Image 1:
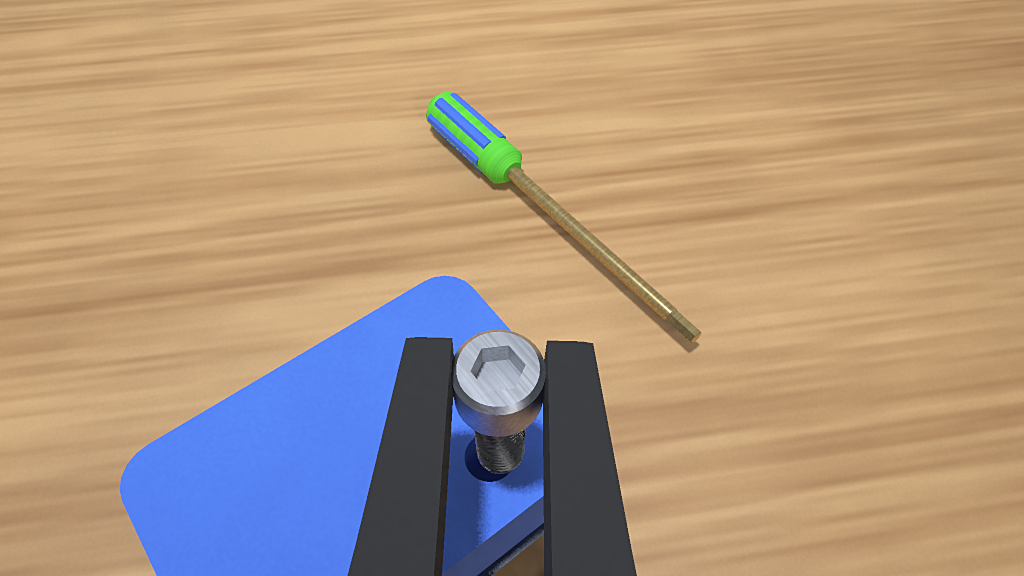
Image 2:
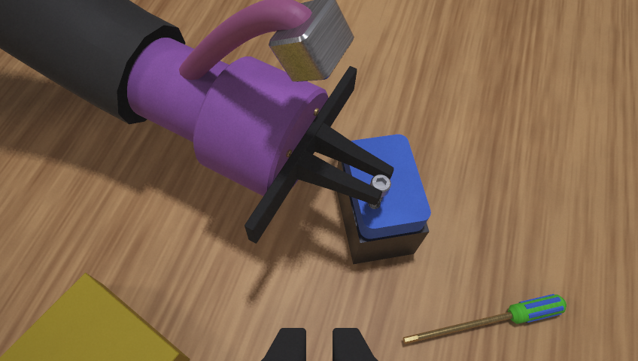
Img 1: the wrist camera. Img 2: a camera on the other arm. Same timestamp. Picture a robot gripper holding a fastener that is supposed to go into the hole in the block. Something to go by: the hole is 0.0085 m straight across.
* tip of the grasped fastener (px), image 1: [500, 451]
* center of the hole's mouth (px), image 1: [489, 456]
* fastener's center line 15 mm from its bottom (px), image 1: [499, 414]
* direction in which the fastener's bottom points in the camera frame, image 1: [0.00, 0.56, 0.83]
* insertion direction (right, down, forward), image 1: [-0.02, 0.56, 0.83]
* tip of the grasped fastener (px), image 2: [373, 203]
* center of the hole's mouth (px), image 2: [374, 203]
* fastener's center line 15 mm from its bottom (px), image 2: [377, 193]
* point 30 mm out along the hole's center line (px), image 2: [381, 183]
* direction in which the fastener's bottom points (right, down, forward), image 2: [-0.04, 0.49, 0.87]
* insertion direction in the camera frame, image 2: [-0.03, 0.47, 0.88]
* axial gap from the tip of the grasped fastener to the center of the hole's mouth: 3 mm
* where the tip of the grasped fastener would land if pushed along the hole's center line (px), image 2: [373, 205]
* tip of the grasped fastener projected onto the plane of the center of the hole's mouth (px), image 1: [500, 457]
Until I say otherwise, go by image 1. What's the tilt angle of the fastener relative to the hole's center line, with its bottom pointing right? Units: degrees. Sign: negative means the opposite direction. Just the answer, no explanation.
1
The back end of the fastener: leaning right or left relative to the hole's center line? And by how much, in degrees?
left, 1 degree
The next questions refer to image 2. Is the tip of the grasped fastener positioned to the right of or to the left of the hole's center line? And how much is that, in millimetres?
0 mm
